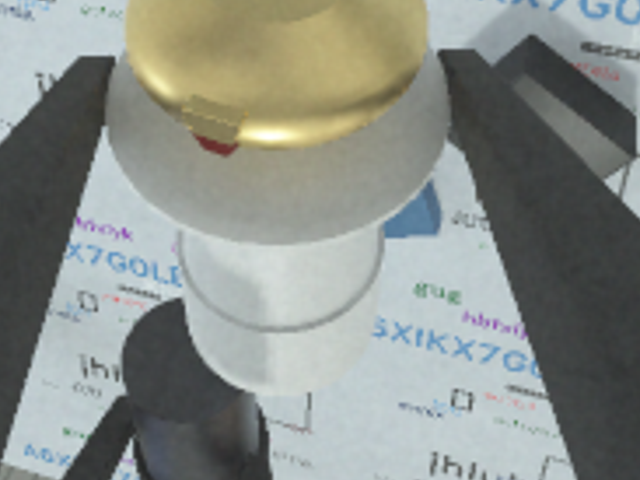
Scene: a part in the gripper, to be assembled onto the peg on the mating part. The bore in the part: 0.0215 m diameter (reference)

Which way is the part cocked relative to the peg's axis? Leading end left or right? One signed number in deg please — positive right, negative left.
0

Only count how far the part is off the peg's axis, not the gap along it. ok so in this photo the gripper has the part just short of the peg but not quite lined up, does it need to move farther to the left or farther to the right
farther to the left

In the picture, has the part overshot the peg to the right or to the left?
It has overshot to the right.

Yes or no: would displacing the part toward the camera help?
Yes

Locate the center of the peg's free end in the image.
(187, 356)

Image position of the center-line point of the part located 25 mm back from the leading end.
(280, 215)

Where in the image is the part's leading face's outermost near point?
(293, 396)

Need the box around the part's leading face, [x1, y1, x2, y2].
[186, 222, 376, 397]

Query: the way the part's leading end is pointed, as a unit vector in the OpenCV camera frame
[0.01, 0.70, 0.71]

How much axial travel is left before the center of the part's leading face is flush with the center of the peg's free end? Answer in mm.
1.9 mm

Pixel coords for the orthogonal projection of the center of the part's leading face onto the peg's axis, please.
(186, 351)

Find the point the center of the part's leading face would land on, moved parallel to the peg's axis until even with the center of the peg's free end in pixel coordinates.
(281, 310)

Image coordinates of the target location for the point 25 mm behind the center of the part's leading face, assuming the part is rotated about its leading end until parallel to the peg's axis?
(280, 215)
